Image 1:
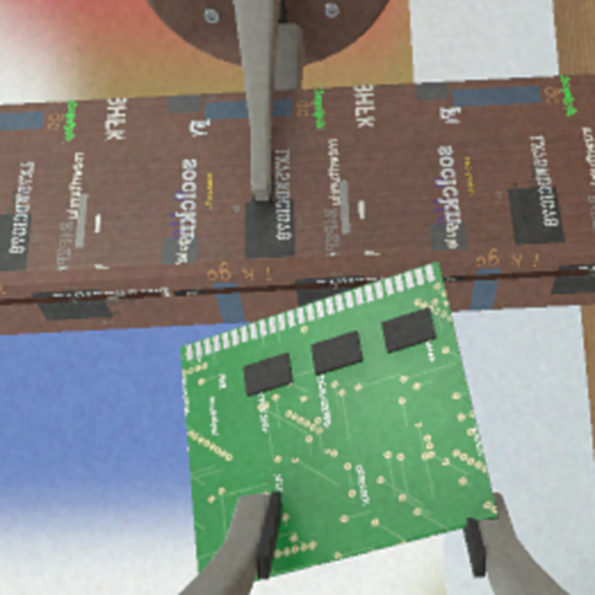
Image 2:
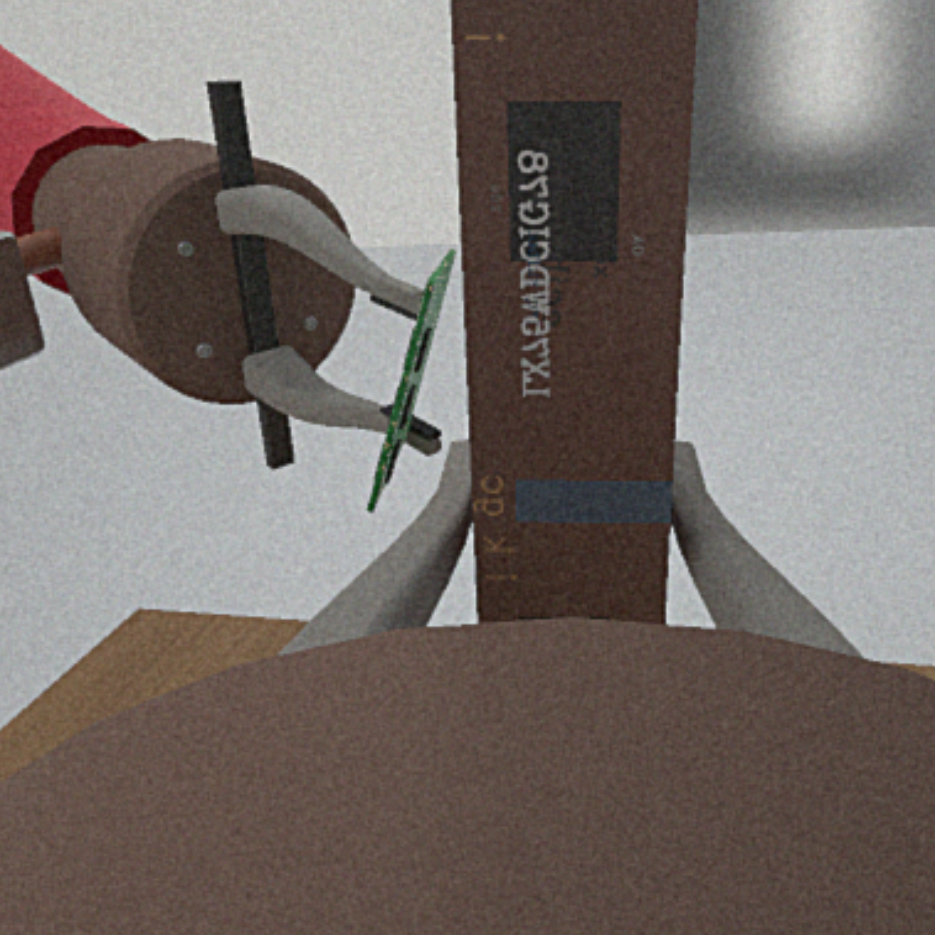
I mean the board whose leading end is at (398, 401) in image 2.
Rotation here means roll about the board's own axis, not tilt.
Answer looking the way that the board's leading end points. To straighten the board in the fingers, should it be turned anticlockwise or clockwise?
Clockwise
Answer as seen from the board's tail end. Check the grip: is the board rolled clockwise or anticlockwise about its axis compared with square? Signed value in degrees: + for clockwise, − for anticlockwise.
-17.1
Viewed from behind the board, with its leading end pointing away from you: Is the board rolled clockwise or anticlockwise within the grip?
Anticlockwise
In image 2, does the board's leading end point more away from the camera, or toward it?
Toward
